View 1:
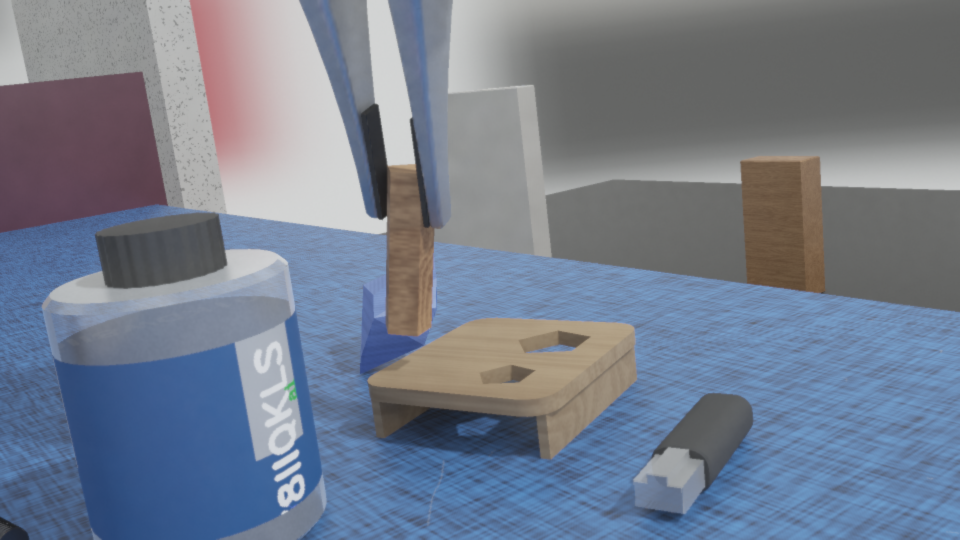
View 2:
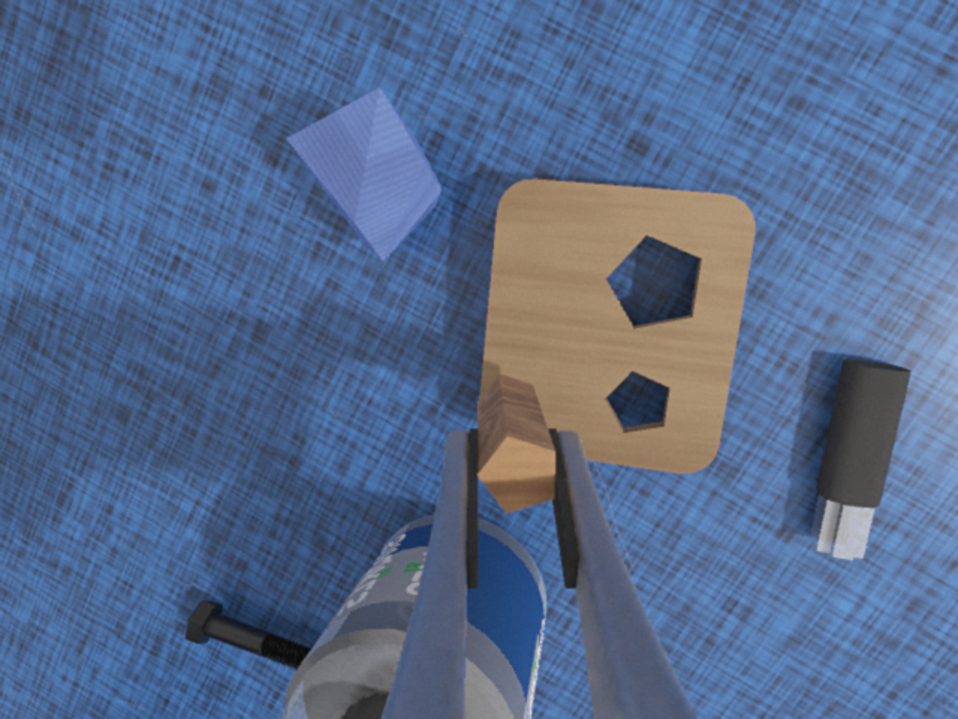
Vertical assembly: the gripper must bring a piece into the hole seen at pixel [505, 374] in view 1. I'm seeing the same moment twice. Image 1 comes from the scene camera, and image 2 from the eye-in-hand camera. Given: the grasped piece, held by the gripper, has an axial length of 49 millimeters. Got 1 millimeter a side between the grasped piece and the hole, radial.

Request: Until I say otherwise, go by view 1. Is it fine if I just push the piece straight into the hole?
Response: No. Swing the piece's rear end 9° left and 6° to the far side, pivoting on its tip. Turn it 5° clockwise, as seen from its rear end. Shift the piece 27.0 mm right and 17.5 mm to the near side. Then slide it straight in.
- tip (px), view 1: [406, 328]
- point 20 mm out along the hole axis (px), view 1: [497, 307]
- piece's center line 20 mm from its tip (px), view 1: [408, 264]
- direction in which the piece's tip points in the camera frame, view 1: [-0.04, 0.95, 0.30]
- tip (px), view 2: [508, 401]
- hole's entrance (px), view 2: [638, 403]
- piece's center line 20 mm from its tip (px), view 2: [512, 425]
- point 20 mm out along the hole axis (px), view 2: [643, 425]
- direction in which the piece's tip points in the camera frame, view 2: [0.00, -0.20, 0.98]
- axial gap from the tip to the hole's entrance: 12.7 mm
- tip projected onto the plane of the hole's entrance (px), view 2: [514, 389]
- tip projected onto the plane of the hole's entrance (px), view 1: [412, 368]
